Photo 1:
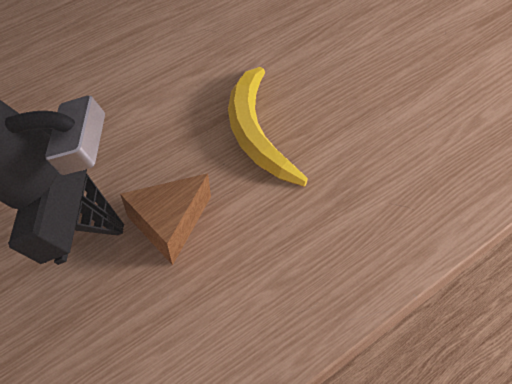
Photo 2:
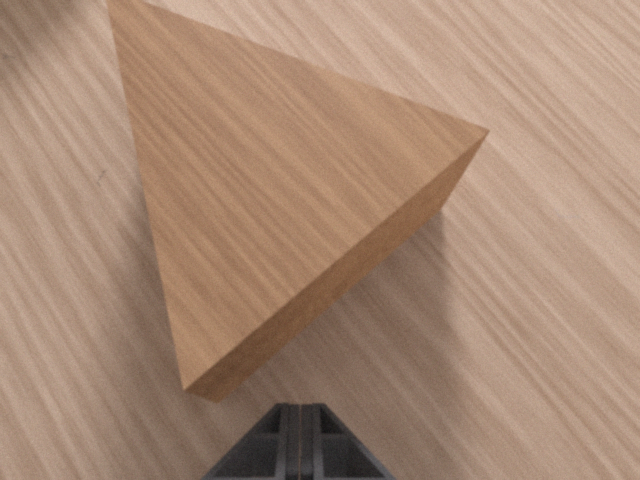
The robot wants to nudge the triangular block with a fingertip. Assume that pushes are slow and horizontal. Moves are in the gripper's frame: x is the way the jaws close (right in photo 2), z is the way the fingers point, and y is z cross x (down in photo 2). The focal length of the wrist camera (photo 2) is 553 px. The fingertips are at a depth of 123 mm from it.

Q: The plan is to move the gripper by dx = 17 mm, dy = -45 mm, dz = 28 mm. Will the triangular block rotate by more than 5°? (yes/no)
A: yes
